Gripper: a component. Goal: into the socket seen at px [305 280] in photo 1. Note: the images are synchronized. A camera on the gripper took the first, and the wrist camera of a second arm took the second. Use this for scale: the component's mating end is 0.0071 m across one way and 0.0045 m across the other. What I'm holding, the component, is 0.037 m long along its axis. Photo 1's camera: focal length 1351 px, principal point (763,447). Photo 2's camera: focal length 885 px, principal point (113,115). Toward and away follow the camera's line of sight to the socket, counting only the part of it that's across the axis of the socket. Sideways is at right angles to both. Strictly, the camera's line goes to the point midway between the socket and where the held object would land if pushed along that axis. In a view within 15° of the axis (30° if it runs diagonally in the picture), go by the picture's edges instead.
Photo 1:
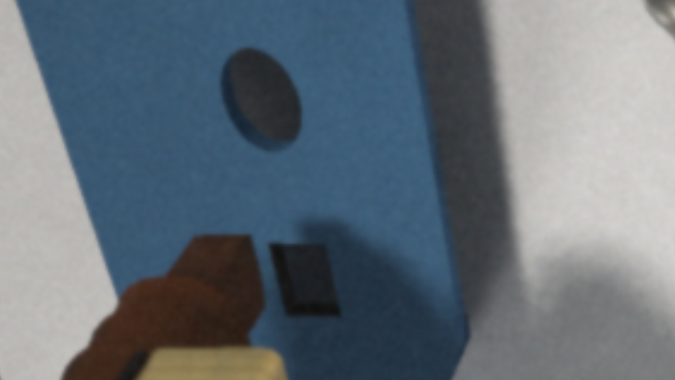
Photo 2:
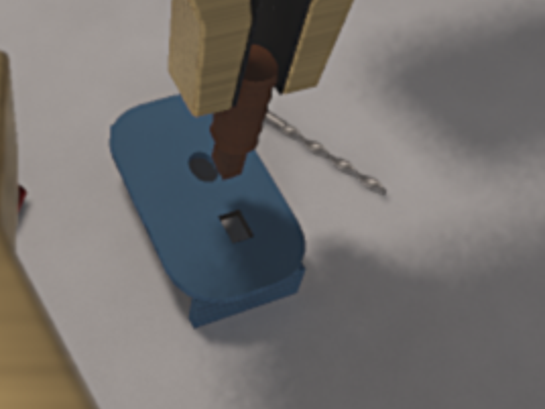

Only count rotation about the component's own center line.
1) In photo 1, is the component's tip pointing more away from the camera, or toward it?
away

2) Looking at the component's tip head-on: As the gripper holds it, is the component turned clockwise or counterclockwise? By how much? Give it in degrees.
0.0°
